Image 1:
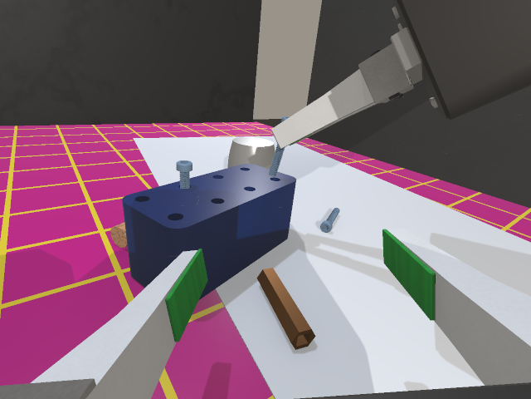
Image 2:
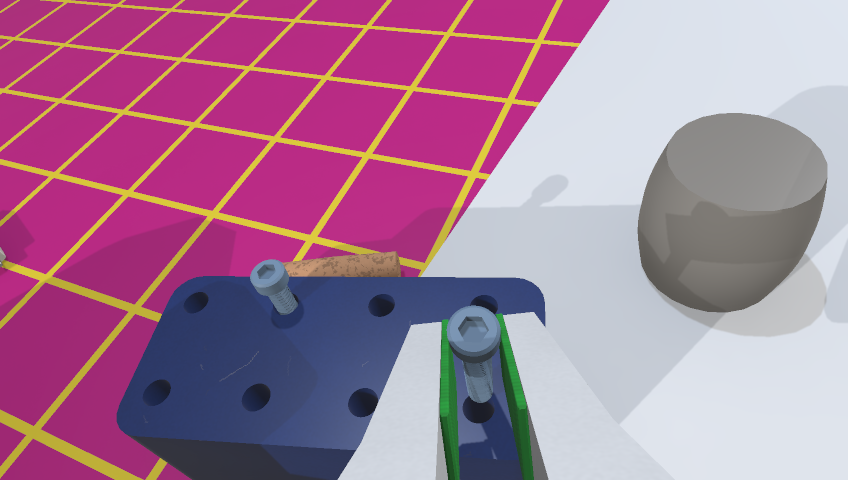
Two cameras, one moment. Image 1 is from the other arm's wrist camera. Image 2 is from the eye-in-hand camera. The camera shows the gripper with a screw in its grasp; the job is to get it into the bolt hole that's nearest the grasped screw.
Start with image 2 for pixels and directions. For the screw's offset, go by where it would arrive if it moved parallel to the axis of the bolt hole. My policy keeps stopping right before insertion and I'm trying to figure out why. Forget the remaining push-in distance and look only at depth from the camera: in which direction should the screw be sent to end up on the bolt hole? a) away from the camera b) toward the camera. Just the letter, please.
b

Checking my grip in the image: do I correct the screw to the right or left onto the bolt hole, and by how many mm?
Left, 1.2 mm

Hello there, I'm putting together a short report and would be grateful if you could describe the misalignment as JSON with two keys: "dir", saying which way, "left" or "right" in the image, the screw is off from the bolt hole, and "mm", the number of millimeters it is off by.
{"dir": "right", "mm": 1.2}

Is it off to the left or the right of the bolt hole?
right

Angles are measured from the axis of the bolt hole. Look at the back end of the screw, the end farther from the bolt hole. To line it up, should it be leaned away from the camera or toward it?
Away
